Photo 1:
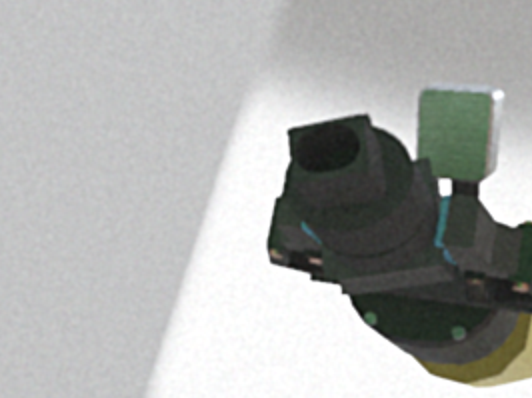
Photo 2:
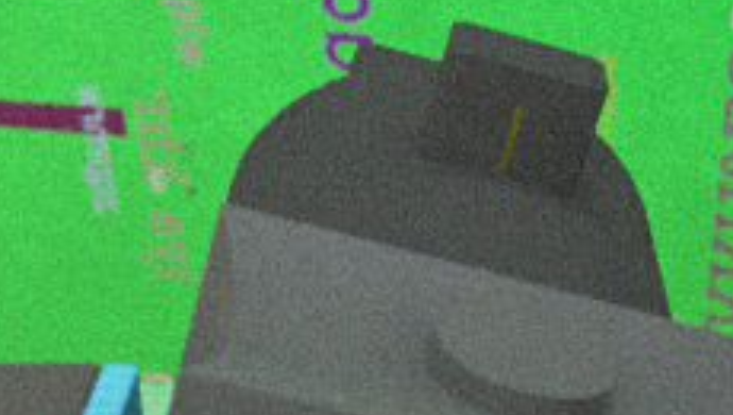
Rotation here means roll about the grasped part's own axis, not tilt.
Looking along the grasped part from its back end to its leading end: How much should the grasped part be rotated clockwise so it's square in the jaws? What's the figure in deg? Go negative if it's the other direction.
-17
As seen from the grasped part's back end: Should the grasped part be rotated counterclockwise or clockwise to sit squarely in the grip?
counterclockwise
